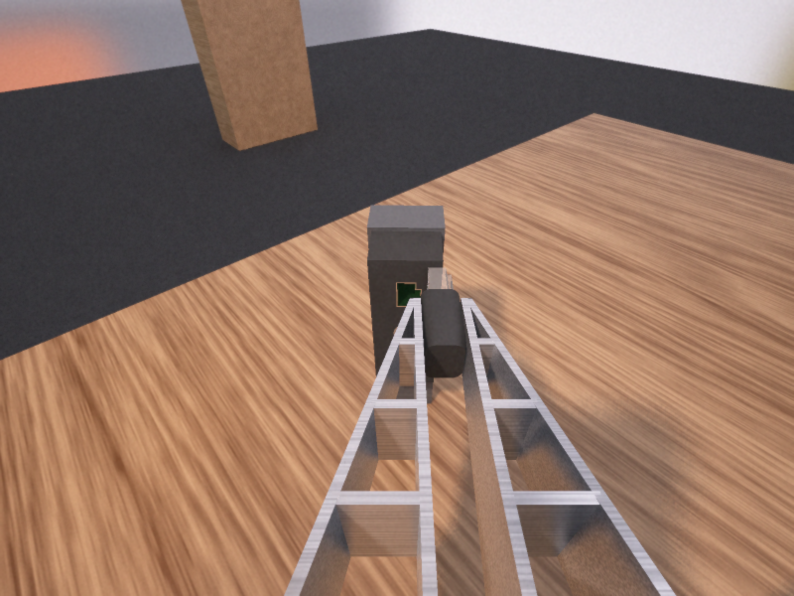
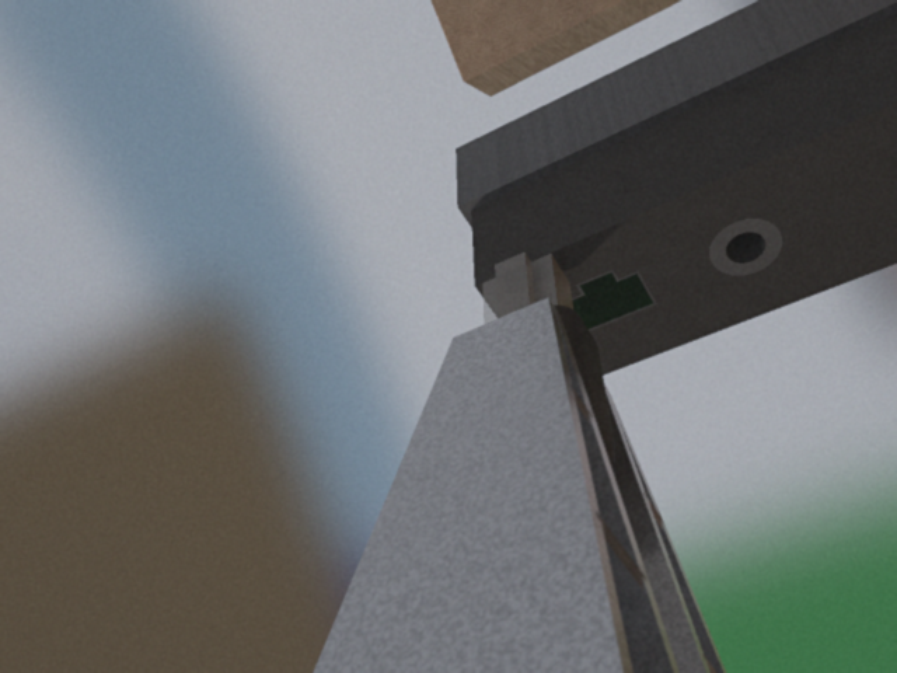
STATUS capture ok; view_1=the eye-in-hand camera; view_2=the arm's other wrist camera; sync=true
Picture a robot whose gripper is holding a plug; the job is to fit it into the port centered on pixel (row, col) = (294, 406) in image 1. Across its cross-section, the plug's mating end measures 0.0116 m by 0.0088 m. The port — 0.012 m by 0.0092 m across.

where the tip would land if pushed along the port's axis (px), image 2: (525, 276)
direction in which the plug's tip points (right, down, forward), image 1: [0.00, -0.67, 0.74]
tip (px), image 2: (526, 282)
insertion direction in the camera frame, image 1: [0.02, -0.67, 0.74]
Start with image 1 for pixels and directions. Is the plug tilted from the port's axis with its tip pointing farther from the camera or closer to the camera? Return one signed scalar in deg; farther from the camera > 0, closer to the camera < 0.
0
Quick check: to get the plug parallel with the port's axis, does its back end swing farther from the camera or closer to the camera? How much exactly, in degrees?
0°
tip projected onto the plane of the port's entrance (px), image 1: (436, 277)
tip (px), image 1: (436, 279)
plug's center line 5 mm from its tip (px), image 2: (527, 303)
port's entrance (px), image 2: (609, 302)
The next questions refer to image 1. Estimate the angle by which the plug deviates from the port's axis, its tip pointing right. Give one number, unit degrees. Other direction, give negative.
-1
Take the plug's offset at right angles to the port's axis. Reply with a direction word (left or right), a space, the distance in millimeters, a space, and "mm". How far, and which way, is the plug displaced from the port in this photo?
right 12 mm
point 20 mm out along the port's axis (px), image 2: (627, 394)
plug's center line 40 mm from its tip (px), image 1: (444, 362)
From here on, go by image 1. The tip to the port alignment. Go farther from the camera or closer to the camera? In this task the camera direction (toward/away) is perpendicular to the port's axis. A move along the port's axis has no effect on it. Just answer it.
farther
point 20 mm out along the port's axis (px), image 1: (405, 331)
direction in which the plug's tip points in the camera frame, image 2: [0.00, -0.67, 0.74]
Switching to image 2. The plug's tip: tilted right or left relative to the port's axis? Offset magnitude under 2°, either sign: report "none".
none
